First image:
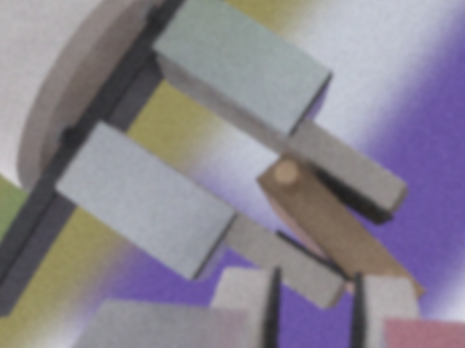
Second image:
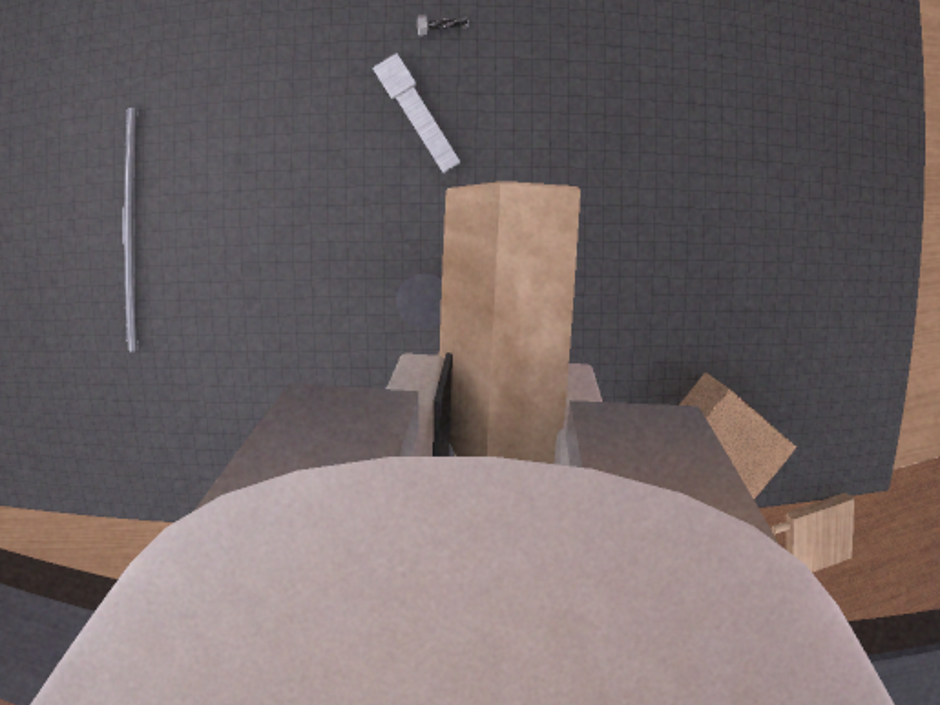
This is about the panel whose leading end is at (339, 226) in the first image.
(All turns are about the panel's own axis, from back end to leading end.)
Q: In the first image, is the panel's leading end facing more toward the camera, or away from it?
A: toward
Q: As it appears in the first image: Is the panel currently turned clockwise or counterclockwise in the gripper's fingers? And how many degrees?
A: clockwise, 14 deg
